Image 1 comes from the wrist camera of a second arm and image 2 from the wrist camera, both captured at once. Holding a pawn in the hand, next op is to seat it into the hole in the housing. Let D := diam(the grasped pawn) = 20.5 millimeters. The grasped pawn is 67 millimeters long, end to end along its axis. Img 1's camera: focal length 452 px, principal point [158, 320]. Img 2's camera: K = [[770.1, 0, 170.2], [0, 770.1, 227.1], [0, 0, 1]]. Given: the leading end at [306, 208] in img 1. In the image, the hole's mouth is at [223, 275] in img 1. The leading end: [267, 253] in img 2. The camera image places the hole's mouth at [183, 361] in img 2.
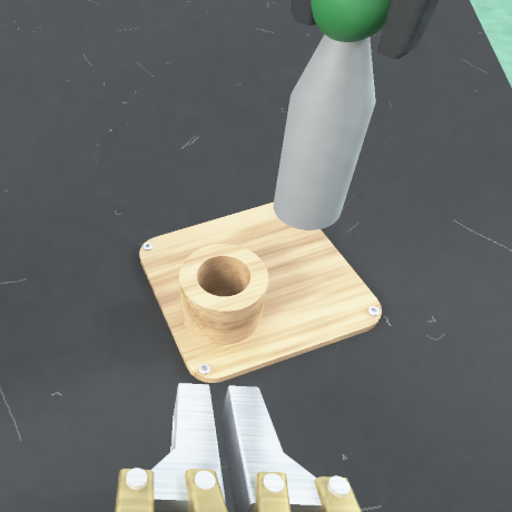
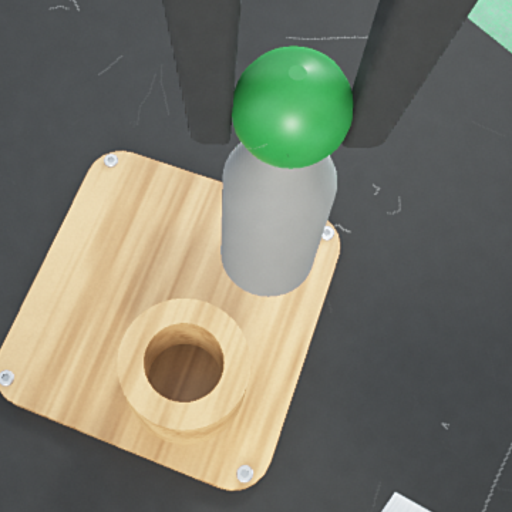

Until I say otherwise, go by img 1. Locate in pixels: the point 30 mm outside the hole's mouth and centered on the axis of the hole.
[227, 216]

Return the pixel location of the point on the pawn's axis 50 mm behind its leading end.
[347, 34]

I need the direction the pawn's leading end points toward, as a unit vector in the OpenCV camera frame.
[0.08, 0.59, 0.81]

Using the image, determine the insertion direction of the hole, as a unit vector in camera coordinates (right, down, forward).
[0.07, 0.57, 0.82]

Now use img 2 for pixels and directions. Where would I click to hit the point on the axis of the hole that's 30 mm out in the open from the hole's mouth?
[181, 327]

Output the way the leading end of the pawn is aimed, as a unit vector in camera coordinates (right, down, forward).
[0.05, 0.41, 0.91]

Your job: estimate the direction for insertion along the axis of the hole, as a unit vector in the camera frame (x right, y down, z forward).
[0.03, 0.41, 0.91]

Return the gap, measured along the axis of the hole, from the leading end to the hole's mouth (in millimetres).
36 mm

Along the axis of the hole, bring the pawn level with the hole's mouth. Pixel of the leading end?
[255, 305]

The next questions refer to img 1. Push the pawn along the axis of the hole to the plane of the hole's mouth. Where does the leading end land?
[287, 282]

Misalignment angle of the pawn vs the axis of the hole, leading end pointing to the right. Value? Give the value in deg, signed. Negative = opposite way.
1

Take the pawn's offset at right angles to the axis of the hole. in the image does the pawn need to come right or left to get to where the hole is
left
